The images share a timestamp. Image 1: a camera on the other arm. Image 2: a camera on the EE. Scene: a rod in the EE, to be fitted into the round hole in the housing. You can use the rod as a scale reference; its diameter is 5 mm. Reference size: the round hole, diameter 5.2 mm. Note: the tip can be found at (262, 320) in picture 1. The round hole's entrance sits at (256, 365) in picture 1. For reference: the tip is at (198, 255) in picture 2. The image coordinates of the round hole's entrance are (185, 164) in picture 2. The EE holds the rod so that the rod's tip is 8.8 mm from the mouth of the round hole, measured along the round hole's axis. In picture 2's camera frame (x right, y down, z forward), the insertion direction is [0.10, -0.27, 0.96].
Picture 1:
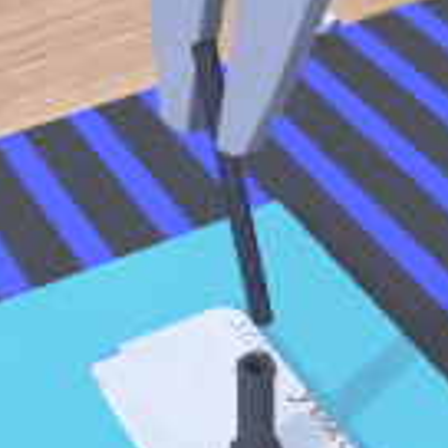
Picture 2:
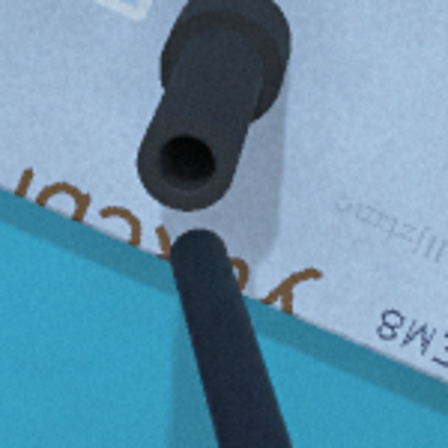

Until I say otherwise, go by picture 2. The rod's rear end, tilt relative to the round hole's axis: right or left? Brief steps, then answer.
Tip at (198, 255)
30 mm back along its center line: (245, 412)
If it were straight, that would be at (149, 408)
The difference has a component of 91.9 px right
At about 13.76 px/mm, that's 91.9 / 13.76 = 6.7 mm
Its rear end leans asin(6.7 / 30) = 13° that way, so its tip points left
So: Right

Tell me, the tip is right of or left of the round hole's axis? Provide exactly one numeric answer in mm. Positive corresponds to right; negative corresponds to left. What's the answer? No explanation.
3.7

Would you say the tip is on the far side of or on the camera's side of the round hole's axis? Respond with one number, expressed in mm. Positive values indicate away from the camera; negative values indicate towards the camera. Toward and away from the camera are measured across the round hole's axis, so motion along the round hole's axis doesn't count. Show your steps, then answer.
Picture 2: tip at (198, 255), round hole at (185, 164)
Picture 1: tip at (262, 320), round hole at (256, 365)
Let g be the gap along the axis, d the offset away from picture 2's camera, and s the offset to the right in picture 2
s ≈ 3.7 mm
In picture 2 it looks 6.9 mm out along the axis: 0.35 g + 0.94 d - 0.03 s = 6.9
In picture 1 it looks 10.0 mm out along the axis: 0.69 g + 0.41 d + 0.59 s = 10.0
Solving: g = 8.9 mm, d = 4.2 mm
So: 4.2
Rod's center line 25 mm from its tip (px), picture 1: (242, 225)
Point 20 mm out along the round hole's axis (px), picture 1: (256, 300)
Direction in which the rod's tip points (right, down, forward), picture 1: [0.20, 0.78, 0.59]
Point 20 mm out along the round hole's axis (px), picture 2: (155, 246)
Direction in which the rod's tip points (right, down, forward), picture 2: [-0.13, -0.28, 0.95]
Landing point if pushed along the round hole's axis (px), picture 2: (209, 219)
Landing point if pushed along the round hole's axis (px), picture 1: (262, 348)

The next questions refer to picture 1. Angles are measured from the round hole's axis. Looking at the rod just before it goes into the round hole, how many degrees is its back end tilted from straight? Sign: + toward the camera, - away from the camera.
-9°

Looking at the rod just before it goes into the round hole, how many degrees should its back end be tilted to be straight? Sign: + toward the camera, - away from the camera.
+9°
